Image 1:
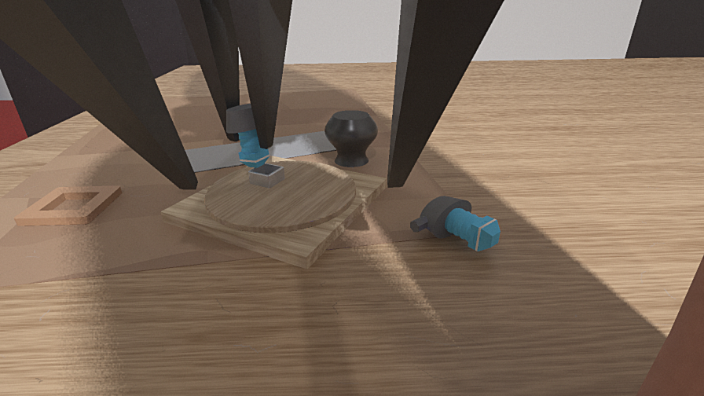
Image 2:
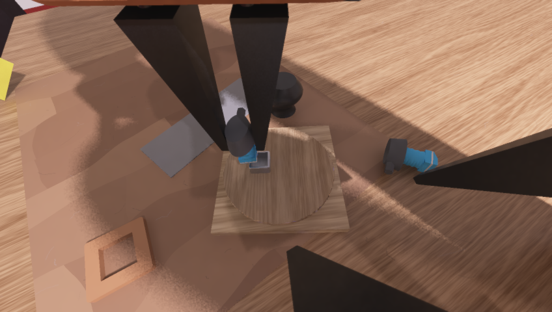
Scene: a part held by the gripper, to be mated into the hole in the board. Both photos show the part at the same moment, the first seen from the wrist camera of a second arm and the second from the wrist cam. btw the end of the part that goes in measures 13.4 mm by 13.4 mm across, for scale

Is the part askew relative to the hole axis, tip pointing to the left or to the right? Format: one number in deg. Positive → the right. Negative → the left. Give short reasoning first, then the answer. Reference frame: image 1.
Tip at [256, 165]
30 mm back along its center line: [247, 120]
If it were straight, that would be at [250, 121]
The difference has a component of 3.0 px to the left
At about 1.65 px/mm, that's 3.0 / 1.65 = 1.8 mm
Its upper end leans asin(1.8 / 30) = 3° that way, so its tip points to the right
=> 3
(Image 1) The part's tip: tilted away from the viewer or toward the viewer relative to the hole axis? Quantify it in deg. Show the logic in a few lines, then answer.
If it were straight, the part would be seen about 68° from end-on
It's seen about 73° from end-on
Its upper end leans 73 - 68 = 5° away from the viewer, so its tip points toward the viewer
=> 5° toward
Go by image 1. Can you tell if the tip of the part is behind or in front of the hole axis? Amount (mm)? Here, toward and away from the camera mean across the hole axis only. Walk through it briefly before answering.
Image 1: tip at [256, 165], hole at [266, 168]
Image 2: tip at [250, 159], hole at [259, 159]
Let g be the gap along the axis, d the offset away from image 1's camera, and s the offset to the right in image 1
s ≈ -6.0 mm
In image 1 it looks 2.7 mm out along the axis: 0.92 g + 0.38 d = 2.7
In image 2 it looks -7.2 mm across the axis (right is positive): -0.5 d + 0.87 s = -7.2
Solving: g = 1.3 mm, d = 4.0 mm
=> 4.0 mm behind
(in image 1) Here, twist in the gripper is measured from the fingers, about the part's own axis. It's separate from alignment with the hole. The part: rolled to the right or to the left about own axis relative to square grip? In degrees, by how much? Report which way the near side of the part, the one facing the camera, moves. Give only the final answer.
0°
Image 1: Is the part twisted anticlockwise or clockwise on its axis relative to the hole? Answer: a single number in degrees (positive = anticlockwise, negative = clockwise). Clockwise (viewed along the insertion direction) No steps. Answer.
0
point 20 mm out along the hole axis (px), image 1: [262, 139]
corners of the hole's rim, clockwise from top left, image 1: [250, 170], [264, 163], [281, 166], [268, 174]
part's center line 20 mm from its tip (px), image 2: [243, 144]
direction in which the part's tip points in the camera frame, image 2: [0.16, 0.59, 0.79]
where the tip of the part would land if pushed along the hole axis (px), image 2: [250, 160]
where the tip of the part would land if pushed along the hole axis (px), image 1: [256, 167]
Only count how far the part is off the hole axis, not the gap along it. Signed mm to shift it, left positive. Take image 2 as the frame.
-7.2 mm
